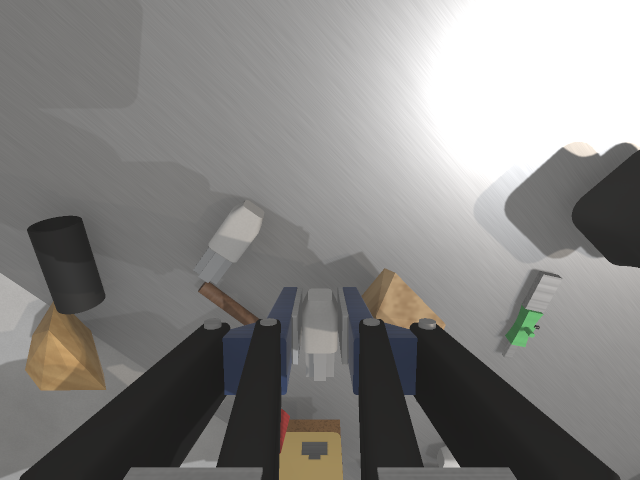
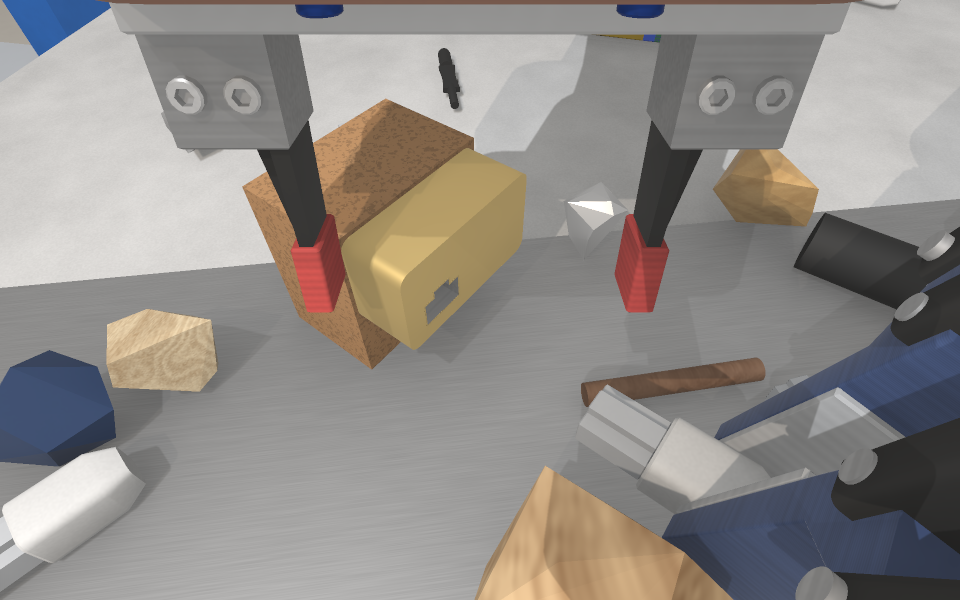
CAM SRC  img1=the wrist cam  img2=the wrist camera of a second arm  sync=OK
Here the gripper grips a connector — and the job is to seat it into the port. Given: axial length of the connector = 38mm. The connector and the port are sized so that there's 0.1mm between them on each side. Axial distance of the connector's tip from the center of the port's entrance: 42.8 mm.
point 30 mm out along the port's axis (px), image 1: [314, 399]
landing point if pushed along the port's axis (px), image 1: [319, 442]
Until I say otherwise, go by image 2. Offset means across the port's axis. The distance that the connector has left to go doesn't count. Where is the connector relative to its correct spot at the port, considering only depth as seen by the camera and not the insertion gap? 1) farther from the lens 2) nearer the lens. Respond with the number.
1
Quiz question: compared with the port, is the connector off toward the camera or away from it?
Away from it
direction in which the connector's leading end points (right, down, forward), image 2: [-0.79, -0.47, 0.39]
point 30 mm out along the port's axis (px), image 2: [547, 364]
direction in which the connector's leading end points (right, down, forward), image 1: [0.00, 0.92, 0.40]
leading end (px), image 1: [319, 371]
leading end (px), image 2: [590, 410]
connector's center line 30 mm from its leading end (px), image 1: [319, 312]
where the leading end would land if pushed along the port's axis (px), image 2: [436, 314]
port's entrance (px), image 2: [442, 300]
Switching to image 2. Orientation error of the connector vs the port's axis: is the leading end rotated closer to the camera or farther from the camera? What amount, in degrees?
0.0 deg
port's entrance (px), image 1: [314, 448]
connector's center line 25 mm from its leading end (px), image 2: [702, 481]
